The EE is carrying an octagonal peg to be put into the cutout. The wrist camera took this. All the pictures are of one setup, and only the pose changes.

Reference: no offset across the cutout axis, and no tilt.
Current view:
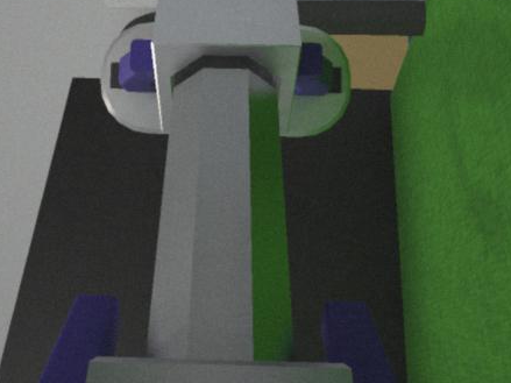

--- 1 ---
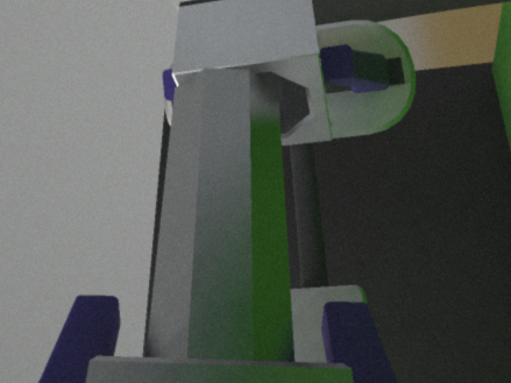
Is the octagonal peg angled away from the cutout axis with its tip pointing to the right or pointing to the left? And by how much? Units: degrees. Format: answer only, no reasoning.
0 degrees
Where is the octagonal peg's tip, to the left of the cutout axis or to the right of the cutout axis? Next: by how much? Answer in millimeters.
Left, 8.9 mm
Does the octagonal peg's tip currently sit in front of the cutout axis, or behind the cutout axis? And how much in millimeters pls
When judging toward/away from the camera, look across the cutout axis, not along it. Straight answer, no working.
In front, 3.6 mm
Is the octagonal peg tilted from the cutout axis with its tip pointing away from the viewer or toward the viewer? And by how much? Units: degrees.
0 degrees
